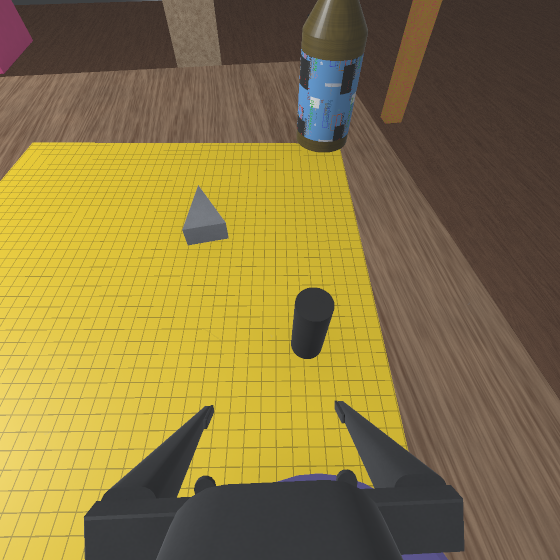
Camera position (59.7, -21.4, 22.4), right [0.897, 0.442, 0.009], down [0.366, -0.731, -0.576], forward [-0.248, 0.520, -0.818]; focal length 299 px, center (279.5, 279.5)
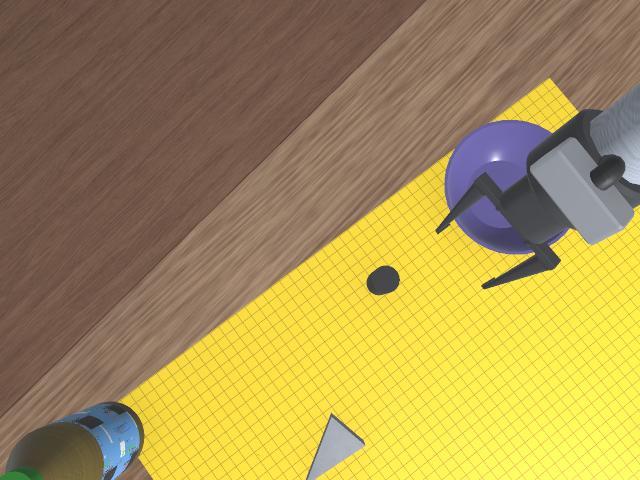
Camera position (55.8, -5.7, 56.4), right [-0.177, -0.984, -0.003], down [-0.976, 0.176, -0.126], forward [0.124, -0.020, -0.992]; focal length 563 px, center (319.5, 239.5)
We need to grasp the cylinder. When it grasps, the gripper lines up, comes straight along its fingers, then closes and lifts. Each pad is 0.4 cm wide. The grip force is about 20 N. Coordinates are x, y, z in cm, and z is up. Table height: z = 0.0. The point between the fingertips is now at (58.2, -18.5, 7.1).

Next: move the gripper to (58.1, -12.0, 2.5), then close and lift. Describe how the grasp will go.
It's held firmly, and lifts cleanly.

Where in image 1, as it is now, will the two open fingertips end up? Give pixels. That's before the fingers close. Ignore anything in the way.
(274, 337) and (354, 334)

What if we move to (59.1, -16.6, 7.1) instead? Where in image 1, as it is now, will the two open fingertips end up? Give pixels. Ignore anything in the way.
(250, 382) and (364, 378)

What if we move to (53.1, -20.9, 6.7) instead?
(100, 408) and (220, 404)
